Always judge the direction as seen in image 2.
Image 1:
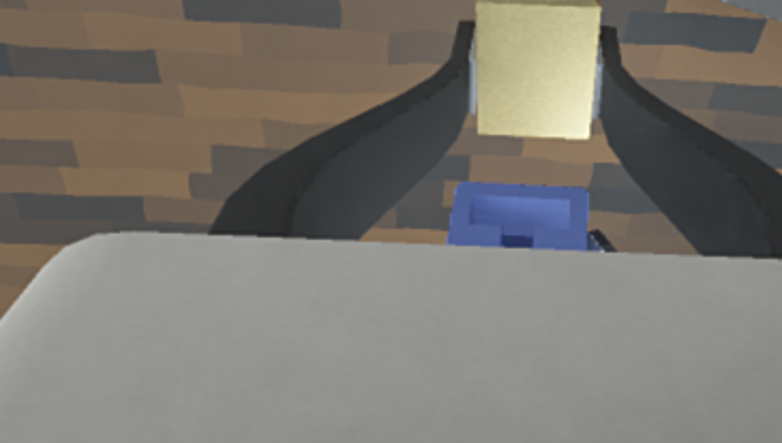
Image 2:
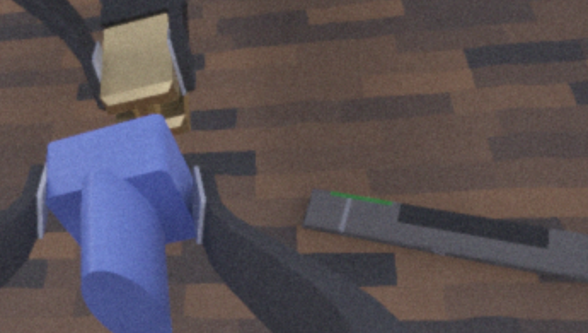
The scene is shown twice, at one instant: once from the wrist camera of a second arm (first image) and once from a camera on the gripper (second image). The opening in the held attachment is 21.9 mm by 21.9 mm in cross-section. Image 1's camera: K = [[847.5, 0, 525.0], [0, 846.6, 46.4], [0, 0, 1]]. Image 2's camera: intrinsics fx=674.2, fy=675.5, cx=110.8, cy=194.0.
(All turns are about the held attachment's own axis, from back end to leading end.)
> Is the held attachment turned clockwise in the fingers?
no

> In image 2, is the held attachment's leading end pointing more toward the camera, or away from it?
away
